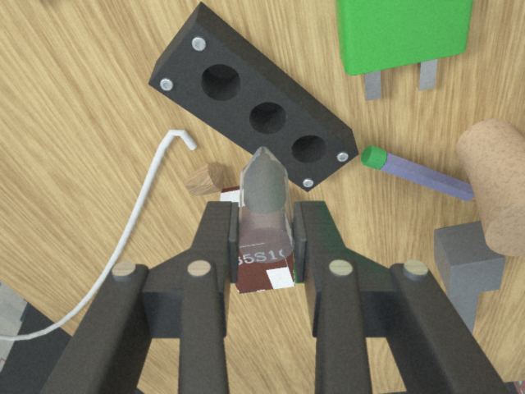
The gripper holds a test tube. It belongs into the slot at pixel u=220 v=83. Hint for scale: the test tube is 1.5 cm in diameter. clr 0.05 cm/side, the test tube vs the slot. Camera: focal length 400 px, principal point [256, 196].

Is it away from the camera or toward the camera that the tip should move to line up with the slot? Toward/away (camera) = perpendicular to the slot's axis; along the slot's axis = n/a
toward
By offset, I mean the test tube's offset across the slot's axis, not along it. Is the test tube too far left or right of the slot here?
right
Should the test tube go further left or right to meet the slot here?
left
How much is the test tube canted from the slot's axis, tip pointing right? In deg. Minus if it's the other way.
0
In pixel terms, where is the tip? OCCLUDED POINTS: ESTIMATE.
[263, 151]
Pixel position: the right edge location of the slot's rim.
[241, 84]
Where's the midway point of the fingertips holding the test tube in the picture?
[265, 222]
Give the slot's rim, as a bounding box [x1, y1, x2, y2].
[200, 64, 241, 100]
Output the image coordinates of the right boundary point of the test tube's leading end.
[268, 151]
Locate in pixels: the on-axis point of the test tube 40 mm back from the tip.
[266, 243]
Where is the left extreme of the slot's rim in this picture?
[200, 82]
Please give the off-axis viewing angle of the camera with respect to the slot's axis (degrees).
30°
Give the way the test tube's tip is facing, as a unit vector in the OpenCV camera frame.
[-0.01, -0.70, 0.72]
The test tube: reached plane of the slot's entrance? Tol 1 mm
no
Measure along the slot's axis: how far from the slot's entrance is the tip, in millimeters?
36.5 mm
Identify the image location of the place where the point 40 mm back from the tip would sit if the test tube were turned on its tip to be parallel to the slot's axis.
[265, 244]
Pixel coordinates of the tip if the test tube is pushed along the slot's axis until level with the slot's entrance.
[261, 94]
